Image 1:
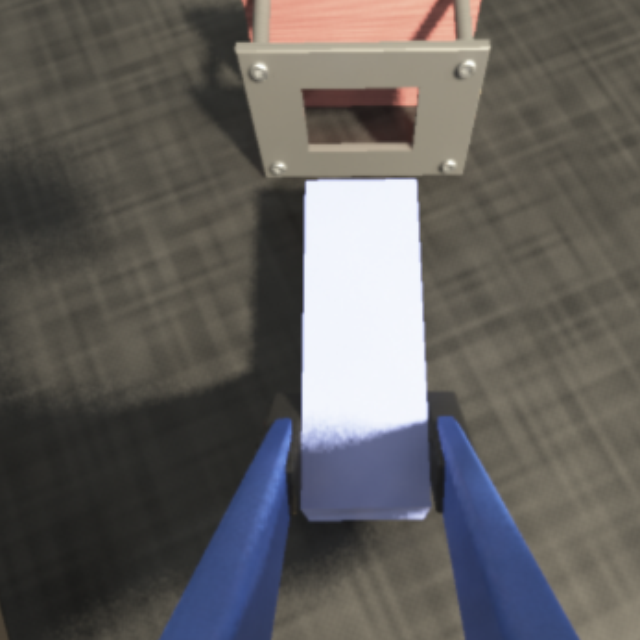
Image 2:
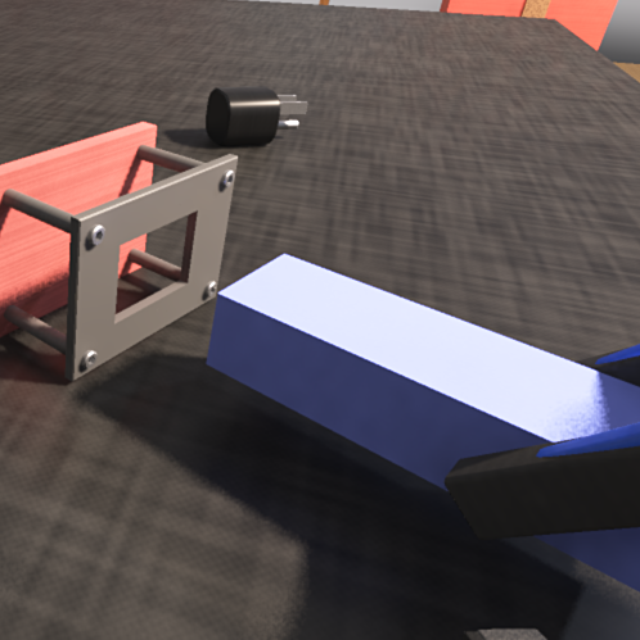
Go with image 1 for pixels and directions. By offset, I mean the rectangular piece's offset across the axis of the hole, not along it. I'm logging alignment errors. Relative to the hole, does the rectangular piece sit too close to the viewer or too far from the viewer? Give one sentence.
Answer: It sits too far from the viewer.

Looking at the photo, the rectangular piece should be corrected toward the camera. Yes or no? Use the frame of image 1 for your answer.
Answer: Yes
